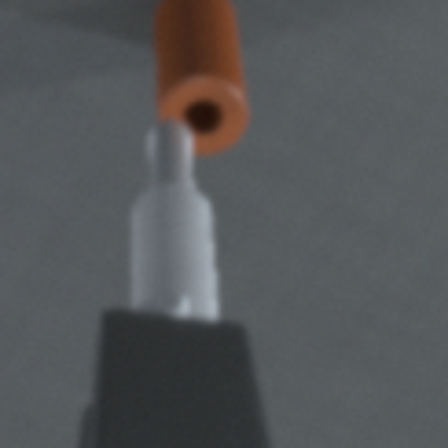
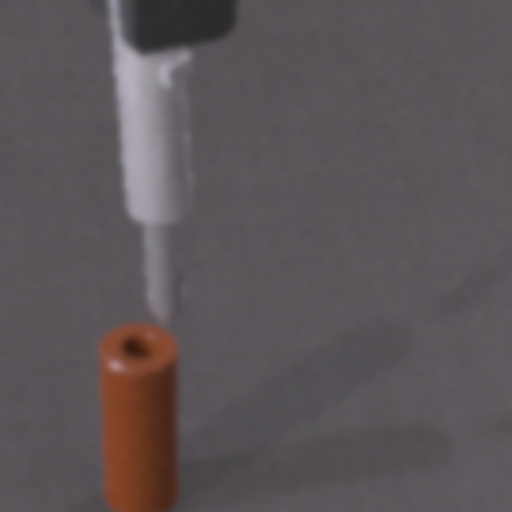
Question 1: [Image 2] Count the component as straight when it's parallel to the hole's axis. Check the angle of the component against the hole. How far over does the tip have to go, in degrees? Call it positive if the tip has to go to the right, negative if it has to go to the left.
-3°
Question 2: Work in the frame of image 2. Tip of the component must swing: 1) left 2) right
1
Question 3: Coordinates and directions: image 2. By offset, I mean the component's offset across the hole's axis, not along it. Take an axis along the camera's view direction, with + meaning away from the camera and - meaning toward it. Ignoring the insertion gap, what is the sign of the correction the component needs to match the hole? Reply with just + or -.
-
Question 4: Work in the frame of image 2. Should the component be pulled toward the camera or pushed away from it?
pulled
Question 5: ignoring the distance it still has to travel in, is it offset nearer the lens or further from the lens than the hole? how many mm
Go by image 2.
further from the lens, 1 mm
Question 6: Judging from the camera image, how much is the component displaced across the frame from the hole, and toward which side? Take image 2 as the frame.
4 mm toward the right
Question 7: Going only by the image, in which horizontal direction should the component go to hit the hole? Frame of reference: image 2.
Leftward
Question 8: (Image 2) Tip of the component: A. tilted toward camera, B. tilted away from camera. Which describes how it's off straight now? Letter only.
A
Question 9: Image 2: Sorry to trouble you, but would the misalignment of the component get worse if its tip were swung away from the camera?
No
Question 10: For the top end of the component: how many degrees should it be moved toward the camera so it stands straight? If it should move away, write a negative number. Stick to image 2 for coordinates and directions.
+6°
